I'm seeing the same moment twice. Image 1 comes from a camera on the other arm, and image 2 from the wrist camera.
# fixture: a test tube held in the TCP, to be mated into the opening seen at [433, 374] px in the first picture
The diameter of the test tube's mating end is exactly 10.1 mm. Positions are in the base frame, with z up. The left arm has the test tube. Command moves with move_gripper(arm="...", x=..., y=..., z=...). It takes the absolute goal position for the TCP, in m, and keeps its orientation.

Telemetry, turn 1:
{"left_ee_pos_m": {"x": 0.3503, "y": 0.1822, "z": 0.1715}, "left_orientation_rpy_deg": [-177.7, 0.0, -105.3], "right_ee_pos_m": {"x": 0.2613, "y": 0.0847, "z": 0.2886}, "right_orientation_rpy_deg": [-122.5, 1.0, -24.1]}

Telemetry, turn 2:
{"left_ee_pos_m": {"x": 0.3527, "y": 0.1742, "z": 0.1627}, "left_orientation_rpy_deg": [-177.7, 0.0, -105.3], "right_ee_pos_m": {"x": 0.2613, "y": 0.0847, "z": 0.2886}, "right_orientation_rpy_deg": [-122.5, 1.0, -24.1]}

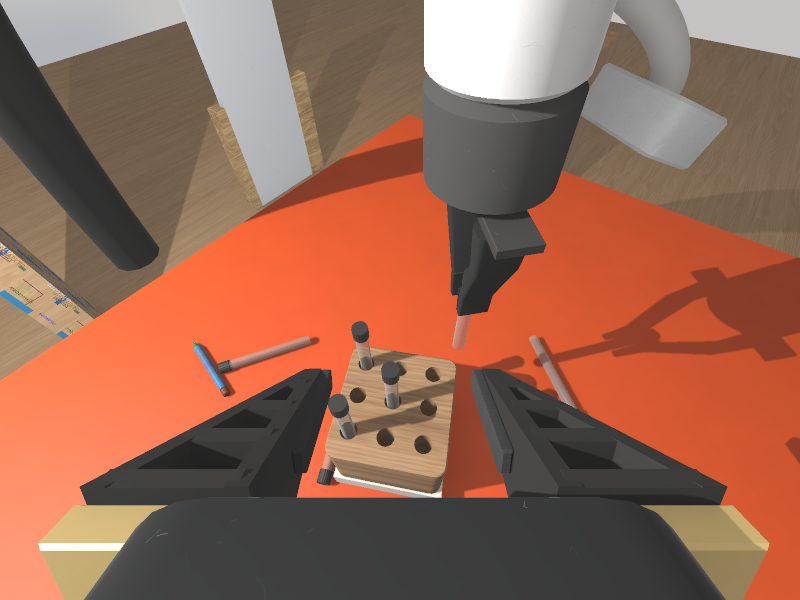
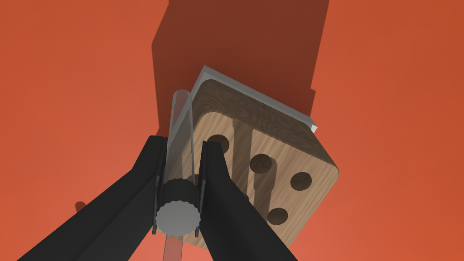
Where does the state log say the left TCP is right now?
{"x": 0.3527, "y": 0.1742, "z": 0.1627}

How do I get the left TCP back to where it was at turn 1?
move_gripper(arm="left", x=0.3503, y=0.1822, z=0.1715)

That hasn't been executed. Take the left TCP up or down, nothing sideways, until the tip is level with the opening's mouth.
move_gripper(arm="left", x=0.3527, y=0.1742, z=0.1609)

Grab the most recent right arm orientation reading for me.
[-122.5, 1.0, -24.1]
